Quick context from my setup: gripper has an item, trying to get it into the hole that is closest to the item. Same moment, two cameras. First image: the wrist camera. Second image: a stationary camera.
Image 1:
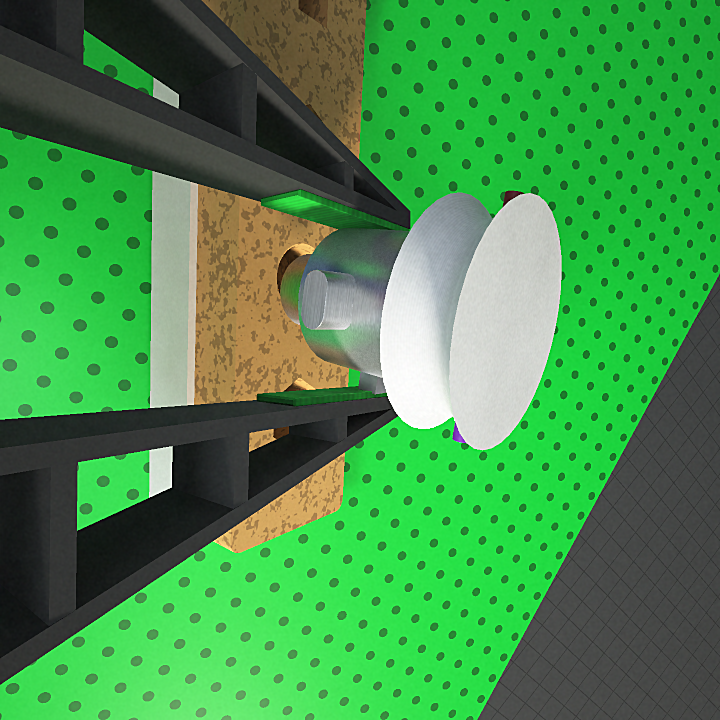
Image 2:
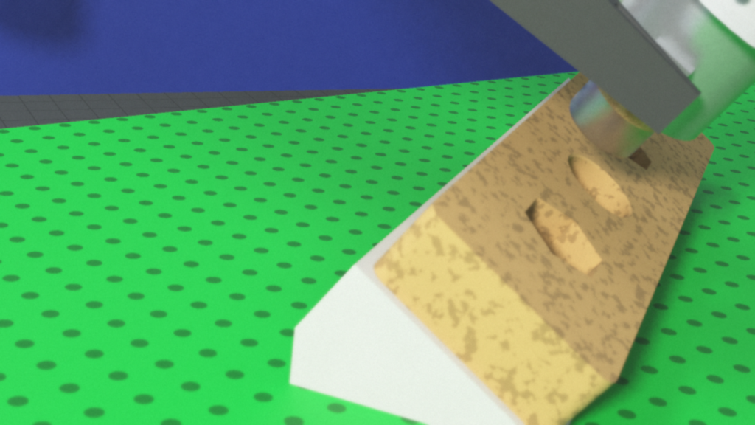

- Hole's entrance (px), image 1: (303, 279)
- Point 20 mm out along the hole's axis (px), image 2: (655, 132)
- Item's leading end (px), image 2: (599, 128)
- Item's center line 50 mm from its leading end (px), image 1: (459, 317)
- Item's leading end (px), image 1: (305, 289)
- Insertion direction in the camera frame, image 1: [-0.79, -0.10, 0.61]
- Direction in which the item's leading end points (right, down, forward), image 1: [-0.77, -0.21, 0.61]
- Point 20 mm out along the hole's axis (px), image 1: (351, 279)
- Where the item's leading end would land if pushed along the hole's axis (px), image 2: (567, 160)
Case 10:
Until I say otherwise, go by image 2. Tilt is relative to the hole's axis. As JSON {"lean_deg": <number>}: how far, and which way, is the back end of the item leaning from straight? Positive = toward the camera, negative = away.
{"lean_deg": 6}
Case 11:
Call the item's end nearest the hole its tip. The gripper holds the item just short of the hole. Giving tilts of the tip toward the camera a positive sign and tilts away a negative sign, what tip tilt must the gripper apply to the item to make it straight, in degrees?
+6°
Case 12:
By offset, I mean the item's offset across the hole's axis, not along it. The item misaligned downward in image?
No
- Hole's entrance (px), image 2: (600, 185)
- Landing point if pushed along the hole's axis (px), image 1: (277, 289)
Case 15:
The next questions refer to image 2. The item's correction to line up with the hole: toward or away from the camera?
Away
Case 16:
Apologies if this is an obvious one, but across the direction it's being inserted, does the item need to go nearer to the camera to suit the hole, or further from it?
further
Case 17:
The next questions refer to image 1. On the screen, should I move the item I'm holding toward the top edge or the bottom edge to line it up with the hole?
top
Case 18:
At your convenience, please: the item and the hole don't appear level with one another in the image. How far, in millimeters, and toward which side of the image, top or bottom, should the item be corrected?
Toward the top, 3 mm
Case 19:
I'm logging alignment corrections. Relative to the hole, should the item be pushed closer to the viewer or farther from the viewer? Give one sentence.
It should be pushed farther from the viewer.
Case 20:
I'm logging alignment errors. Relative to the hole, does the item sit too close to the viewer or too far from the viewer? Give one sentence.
It sits too close to the viewer.
